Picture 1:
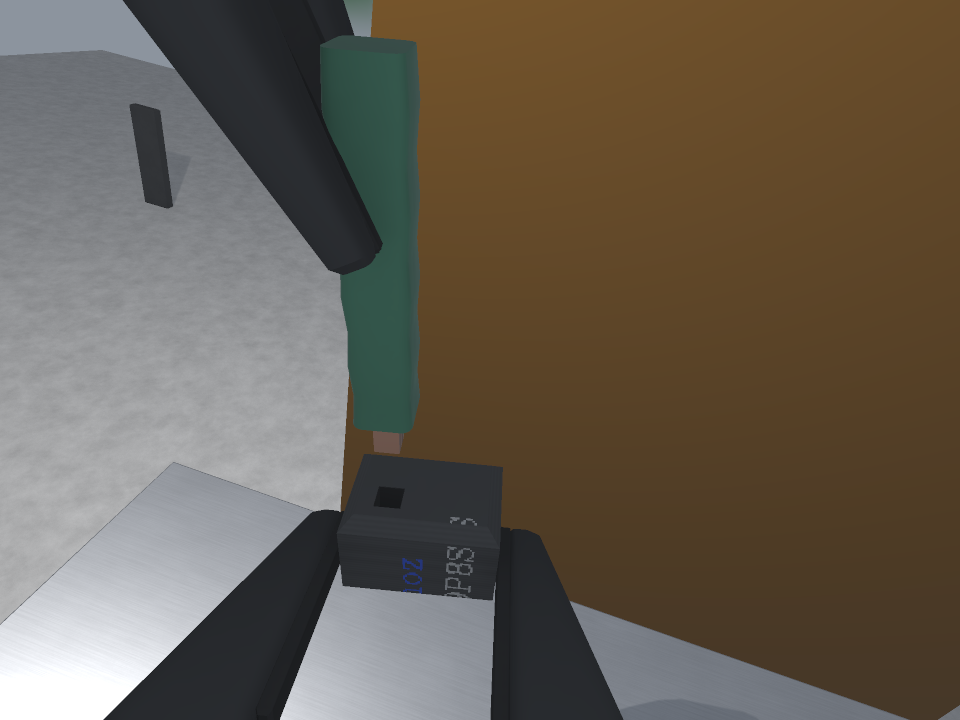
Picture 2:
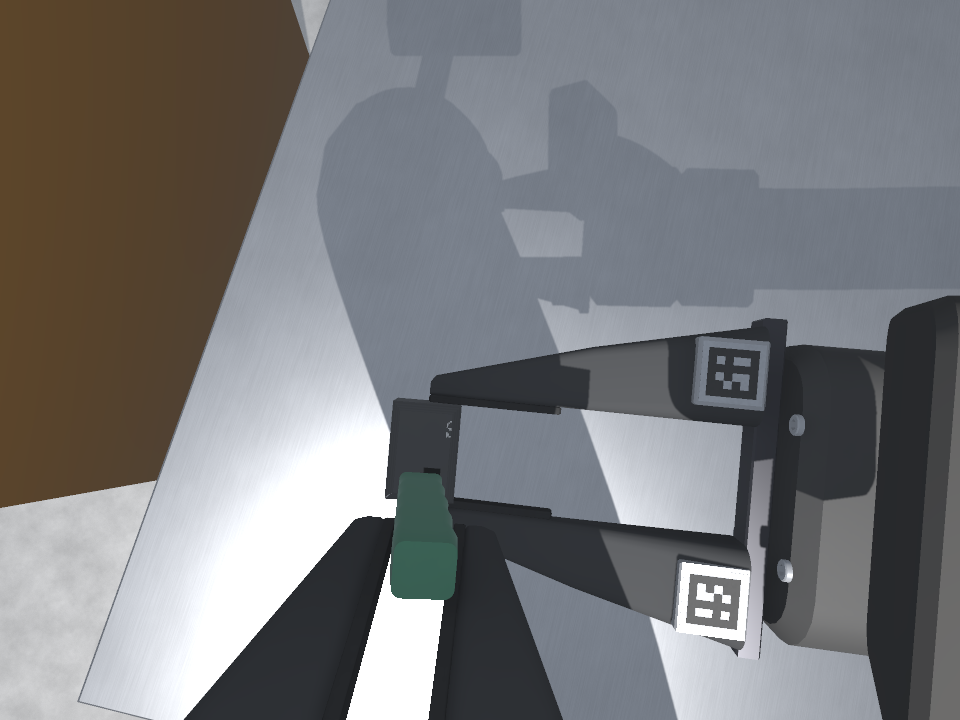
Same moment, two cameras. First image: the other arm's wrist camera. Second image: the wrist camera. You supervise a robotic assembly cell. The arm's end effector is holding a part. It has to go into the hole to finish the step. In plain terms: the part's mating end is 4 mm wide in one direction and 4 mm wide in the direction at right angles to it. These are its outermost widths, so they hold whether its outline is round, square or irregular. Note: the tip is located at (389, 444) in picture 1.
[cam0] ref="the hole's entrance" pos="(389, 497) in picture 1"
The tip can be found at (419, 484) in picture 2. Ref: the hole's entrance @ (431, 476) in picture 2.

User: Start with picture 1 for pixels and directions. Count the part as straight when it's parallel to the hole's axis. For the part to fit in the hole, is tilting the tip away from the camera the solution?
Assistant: No
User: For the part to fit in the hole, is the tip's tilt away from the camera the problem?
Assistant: Yes
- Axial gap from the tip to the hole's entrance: 9.3 mm
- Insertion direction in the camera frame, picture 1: [-0.07, 0.83, 0.55]
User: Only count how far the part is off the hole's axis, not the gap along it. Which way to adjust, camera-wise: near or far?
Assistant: Near.
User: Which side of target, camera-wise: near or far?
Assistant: Far.
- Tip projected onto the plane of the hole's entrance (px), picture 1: (390, 485)
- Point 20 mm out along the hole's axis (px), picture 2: (428, 494)
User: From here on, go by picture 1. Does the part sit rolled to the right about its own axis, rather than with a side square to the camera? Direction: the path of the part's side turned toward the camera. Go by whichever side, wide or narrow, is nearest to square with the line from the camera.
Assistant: No
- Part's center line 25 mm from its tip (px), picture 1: (383, 311)
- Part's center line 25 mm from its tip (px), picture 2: (421, 512)
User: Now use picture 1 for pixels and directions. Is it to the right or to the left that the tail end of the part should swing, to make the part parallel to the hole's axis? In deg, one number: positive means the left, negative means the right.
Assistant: -1
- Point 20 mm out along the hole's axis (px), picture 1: (386, 401)
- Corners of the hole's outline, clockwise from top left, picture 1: (379, 486), (404, 488), (399, 508), (373, 505)
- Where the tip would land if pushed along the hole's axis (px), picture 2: (421, 477)
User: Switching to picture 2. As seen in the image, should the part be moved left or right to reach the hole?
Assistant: Right
